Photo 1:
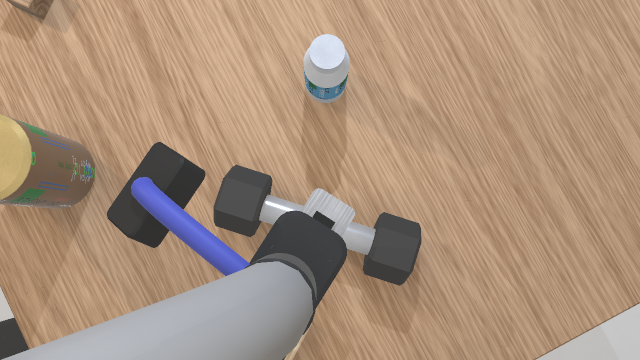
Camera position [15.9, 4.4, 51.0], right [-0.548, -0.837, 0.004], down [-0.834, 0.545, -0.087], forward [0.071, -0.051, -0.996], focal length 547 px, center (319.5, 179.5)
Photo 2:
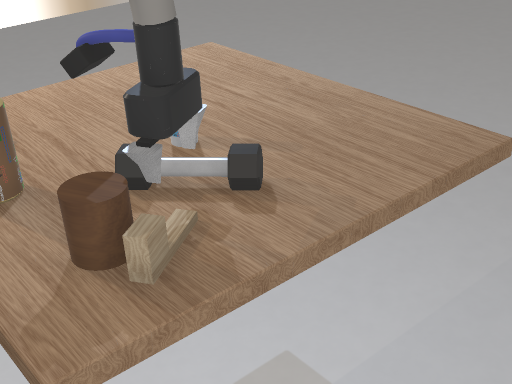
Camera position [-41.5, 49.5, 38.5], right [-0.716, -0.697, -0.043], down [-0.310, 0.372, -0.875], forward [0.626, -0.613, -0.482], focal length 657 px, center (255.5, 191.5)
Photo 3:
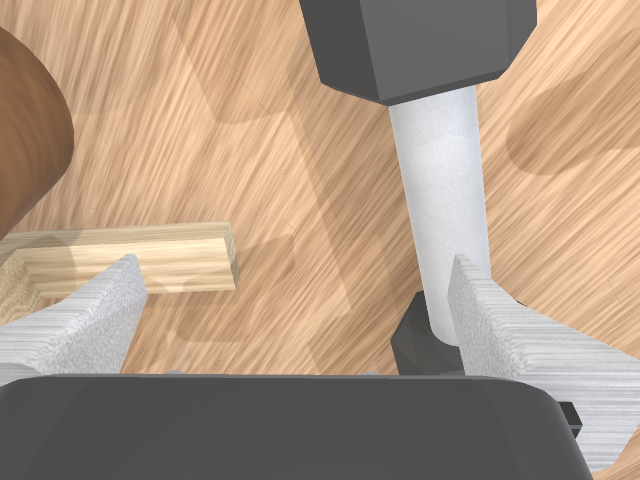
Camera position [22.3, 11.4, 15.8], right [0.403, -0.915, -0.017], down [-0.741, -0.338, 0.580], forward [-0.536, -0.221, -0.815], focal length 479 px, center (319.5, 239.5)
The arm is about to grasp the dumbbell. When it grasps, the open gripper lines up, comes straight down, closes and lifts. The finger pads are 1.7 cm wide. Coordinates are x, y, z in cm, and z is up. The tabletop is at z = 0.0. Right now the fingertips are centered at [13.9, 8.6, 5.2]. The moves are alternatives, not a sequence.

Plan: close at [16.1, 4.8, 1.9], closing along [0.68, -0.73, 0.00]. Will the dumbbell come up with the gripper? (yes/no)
yes

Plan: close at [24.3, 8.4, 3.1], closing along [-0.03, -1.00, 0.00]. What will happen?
It slips out as the fingers close.

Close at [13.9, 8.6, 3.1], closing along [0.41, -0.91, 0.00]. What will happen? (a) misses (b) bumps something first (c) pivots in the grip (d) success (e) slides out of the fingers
b

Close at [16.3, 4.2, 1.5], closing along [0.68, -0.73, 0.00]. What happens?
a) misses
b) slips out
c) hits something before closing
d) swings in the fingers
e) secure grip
e

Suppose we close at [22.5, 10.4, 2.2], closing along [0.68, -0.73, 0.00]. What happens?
It swings in the fingers, since they grip too far from its center of mass.

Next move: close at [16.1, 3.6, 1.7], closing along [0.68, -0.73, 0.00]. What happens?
It's held firmly, and lifts cleanly.

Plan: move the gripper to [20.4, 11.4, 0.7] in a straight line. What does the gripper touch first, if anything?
The dumbbell
